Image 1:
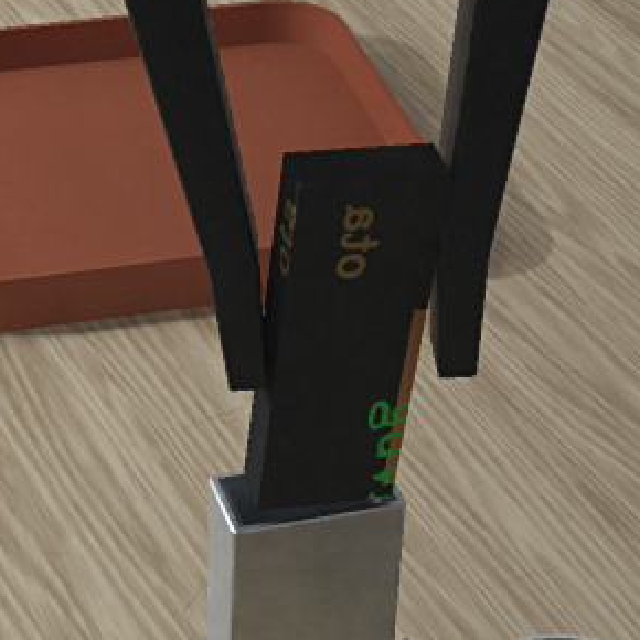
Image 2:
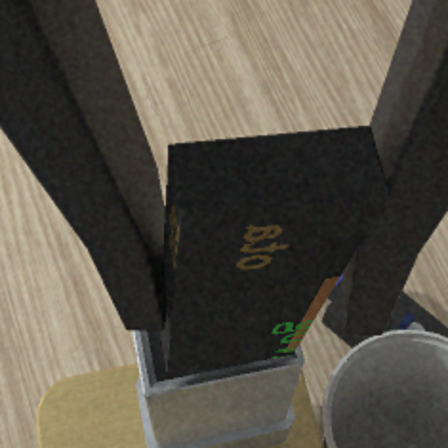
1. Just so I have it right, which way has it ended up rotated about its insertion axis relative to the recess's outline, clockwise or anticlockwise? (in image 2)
Clockwise
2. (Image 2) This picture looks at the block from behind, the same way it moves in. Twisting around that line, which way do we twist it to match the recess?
Counterclockwise.
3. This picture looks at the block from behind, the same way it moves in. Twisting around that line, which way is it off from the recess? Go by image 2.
Clockwise.
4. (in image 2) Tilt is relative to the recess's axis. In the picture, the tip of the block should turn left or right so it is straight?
right
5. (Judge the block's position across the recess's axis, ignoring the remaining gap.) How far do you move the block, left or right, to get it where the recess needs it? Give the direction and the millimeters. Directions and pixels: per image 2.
1.7 mm left
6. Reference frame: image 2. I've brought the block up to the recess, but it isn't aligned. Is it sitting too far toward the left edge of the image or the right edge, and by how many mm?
The right edge, 1.7 mm
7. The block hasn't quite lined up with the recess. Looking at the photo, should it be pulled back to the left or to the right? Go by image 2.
It should be pulled back to the left.
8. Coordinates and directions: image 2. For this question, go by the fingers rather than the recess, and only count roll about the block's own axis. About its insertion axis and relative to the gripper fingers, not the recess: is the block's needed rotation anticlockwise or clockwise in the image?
clockwise
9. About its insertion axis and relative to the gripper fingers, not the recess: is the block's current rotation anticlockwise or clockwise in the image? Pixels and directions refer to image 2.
anticlockwise
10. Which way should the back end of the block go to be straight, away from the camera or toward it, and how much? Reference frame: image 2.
Away from the camera, 3 degrees.
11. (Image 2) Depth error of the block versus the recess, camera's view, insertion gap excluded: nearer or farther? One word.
nearer
